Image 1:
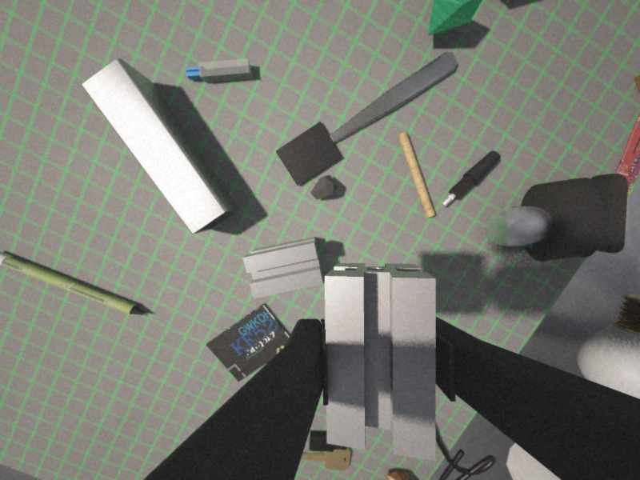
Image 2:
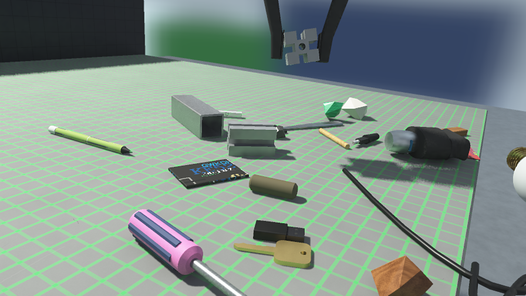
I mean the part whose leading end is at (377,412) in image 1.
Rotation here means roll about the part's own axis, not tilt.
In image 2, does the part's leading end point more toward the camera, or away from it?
toward
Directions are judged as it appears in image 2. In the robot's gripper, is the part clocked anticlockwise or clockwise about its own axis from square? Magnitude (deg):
anticlockwise, 12°
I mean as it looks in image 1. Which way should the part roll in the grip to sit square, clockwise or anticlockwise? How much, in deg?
anticlockwise, 12°
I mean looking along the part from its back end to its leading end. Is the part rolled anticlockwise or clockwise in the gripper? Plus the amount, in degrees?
clockwise, 12°
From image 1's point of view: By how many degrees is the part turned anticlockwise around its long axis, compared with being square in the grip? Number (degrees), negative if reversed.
-12
